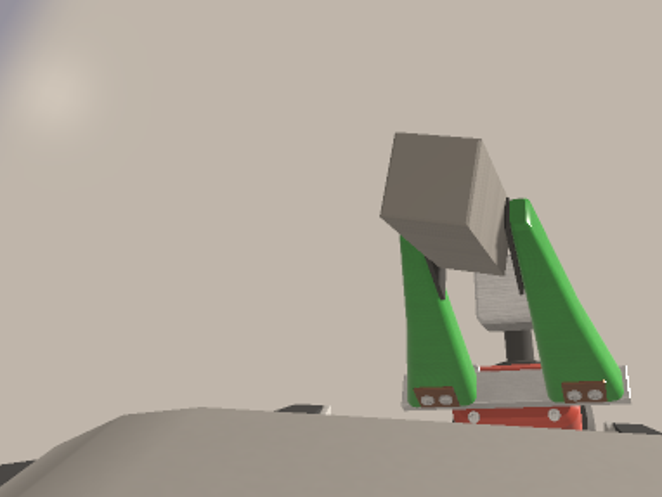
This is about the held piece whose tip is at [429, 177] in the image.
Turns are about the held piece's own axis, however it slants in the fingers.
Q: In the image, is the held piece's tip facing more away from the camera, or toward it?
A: Toward
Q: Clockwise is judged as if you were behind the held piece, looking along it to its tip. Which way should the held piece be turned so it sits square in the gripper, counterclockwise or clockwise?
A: Clockwise
